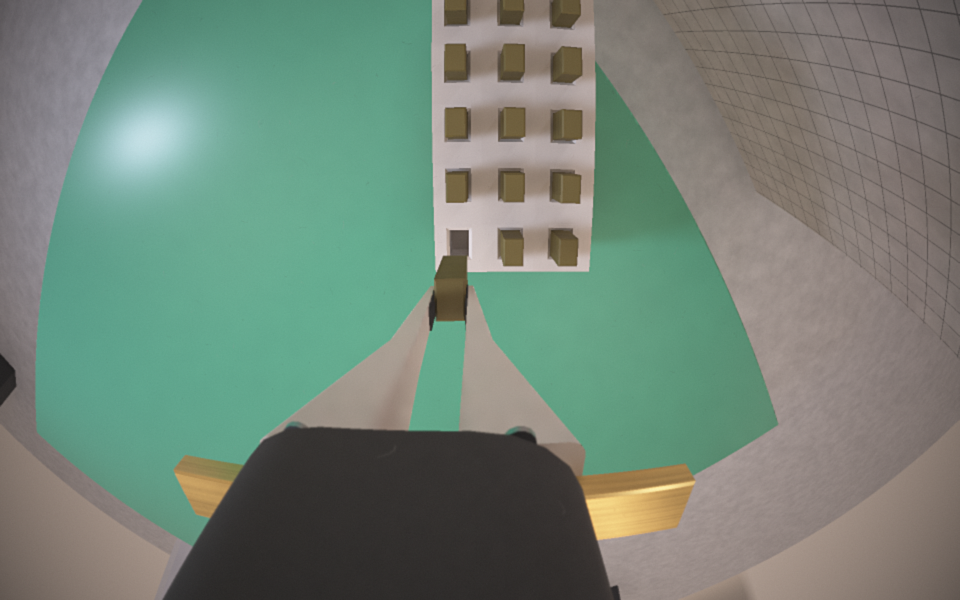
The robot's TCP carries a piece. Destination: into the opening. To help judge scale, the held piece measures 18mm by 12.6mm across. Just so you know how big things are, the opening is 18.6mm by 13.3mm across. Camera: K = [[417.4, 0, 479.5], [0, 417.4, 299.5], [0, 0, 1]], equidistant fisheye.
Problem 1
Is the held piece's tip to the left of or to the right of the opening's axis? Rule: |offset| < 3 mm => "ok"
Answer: ok
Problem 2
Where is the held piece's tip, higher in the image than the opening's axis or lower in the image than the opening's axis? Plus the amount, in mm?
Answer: 0.5 mm lower
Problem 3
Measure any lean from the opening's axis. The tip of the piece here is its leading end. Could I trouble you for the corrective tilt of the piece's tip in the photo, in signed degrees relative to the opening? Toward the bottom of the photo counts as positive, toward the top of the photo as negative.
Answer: -3°
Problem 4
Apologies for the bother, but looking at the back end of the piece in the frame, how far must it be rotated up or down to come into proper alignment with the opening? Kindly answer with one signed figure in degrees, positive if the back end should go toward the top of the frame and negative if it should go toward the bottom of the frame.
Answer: -3°
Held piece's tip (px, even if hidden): (455, 271)
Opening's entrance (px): (459, 243)
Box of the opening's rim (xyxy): [449, 230, 469, 257]
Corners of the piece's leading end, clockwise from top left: (444, 257), (465, 256), (466, 286), (445, 286)
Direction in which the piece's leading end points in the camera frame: [-0.01, -0.28, 0.96]
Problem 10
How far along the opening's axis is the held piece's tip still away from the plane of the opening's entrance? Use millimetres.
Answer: Can't tell exactly when looking along the axis: roughly 53 to 82 mm. A look from the side would help.
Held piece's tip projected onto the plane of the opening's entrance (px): (460, 244)
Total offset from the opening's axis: 0.9 mm
